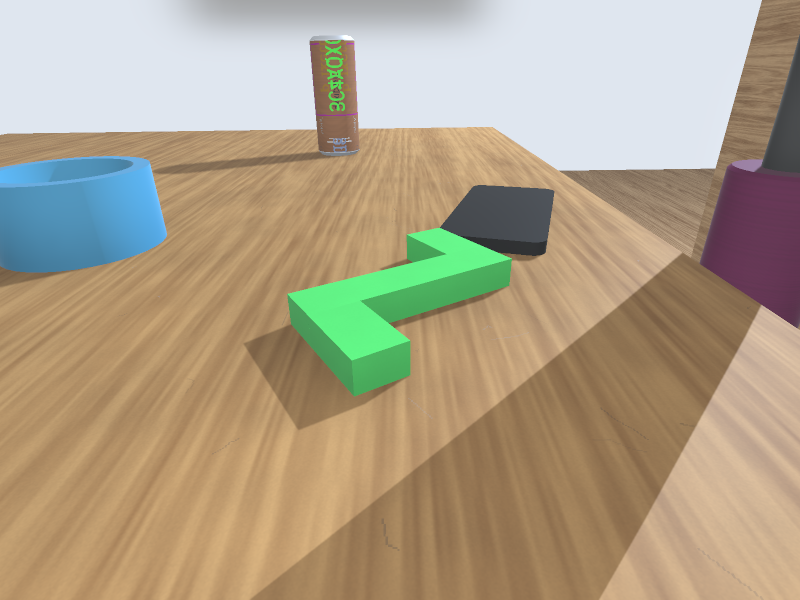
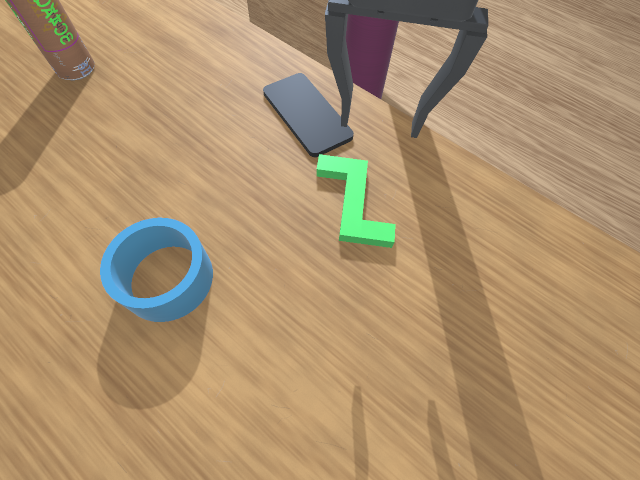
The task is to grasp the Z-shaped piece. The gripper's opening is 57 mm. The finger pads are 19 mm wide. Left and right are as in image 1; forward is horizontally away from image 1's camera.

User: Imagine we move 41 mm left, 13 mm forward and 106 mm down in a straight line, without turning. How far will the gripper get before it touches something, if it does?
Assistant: All the way
